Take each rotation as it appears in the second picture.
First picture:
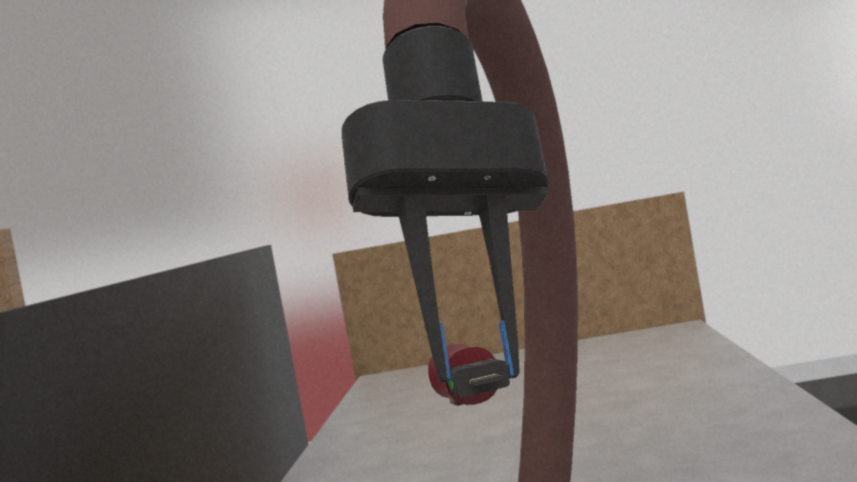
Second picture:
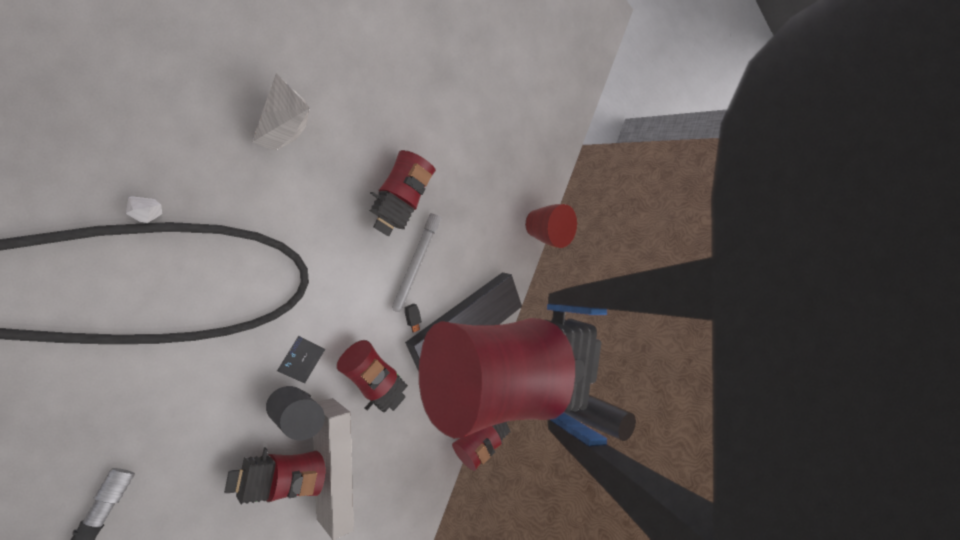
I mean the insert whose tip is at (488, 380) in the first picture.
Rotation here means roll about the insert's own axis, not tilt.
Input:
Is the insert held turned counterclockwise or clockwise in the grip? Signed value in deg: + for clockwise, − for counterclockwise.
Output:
9
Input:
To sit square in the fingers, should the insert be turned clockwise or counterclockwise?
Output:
counterclockwise
